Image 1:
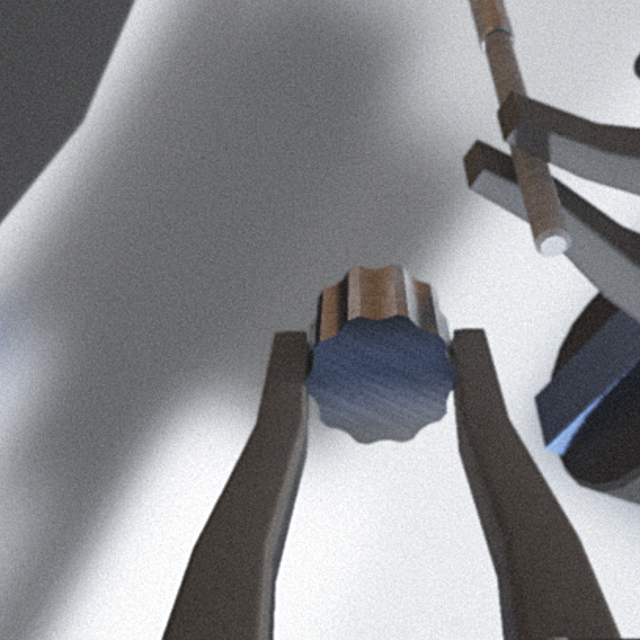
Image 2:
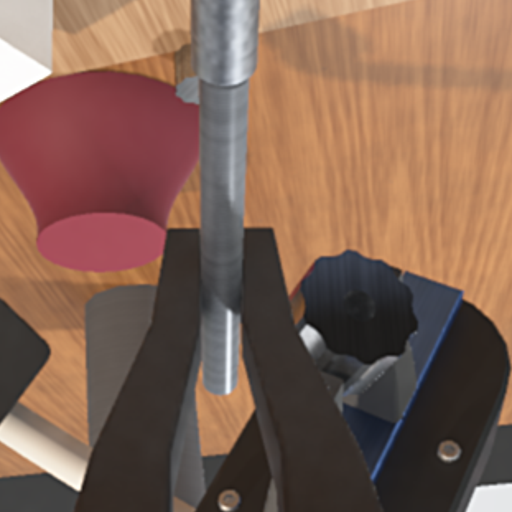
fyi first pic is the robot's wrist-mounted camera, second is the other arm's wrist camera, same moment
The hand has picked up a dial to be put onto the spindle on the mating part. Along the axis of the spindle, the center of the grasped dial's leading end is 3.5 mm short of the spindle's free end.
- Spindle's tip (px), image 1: [553, 246]
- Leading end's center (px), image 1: [379, 326]
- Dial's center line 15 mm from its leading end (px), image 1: [381, 370]
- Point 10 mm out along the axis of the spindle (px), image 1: [565, 287]
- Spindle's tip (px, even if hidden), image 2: [219, 382]
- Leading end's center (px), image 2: [359, 305]
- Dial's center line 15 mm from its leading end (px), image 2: [329, 339]
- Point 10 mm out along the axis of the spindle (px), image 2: [219, 413]
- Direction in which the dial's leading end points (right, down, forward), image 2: [0.24, -0.48, -0.84]
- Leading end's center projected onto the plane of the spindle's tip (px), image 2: [361, 293]
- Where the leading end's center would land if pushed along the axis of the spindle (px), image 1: [378, 312]

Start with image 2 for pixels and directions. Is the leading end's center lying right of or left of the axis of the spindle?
Right

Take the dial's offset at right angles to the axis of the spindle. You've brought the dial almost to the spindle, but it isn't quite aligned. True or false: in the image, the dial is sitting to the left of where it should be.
False

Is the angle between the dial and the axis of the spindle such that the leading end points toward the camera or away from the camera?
Toward

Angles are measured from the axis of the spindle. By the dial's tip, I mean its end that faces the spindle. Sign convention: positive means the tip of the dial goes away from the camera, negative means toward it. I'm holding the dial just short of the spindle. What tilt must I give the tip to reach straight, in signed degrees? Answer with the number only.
8

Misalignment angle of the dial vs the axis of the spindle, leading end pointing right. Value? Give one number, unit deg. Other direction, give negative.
16

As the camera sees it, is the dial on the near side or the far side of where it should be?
the far side

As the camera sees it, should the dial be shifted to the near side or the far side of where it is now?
the near side

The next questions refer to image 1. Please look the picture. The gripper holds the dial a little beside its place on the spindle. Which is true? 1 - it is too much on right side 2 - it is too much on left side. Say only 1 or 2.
2

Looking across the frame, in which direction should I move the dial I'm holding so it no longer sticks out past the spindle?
To the right.

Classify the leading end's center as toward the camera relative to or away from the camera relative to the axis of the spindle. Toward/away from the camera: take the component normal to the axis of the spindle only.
Away
